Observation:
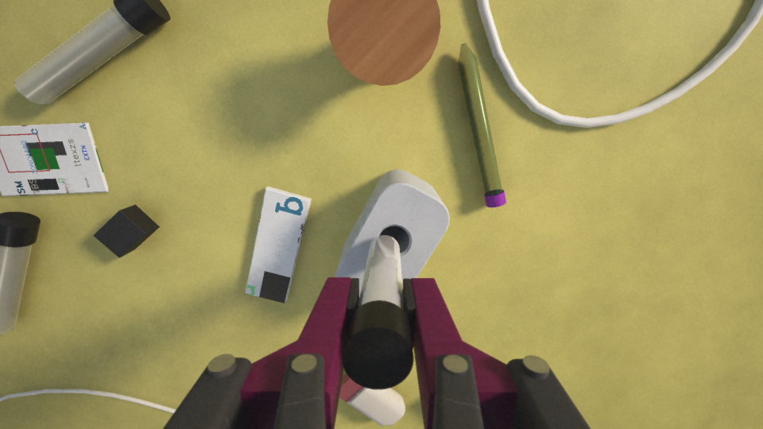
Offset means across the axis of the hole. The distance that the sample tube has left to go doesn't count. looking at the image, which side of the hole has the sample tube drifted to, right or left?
left
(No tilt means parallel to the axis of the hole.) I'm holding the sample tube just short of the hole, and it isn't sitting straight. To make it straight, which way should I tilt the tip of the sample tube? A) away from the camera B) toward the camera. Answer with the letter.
B
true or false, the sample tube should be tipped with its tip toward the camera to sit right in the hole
true
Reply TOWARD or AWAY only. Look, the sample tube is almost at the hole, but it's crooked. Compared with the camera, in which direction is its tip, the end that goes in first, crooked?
AWAY
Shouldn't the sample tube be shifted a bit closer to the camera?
Yes
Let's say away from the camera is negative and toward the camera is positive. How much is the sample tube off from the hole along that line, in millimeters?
-2 mm
